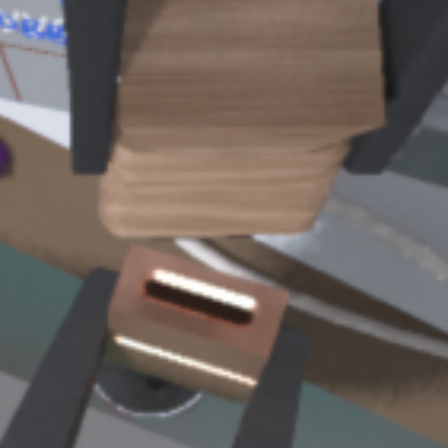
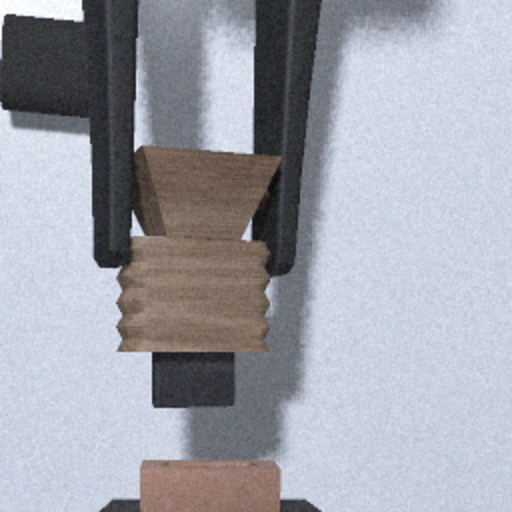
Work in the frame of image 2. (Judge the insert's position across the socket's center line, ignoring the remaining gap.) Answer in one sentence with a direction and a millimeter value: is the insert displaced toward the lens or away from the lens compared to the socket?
It is displaced 5 mm away from the lens.

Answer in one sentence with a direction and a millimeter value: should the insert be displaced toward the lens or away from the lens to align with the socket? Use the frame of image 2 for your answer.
It should be displaced 5 mm toward the lens.

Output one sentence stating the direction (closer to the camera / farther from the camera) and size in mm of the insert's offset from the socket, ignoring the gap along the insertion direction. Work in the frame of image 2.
The insert is 5 mm farther from the camera.

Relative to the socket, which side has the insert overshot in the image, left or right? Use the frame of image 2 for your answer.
Left

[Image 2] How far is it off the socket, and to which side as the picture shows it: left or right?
3 mm to the left
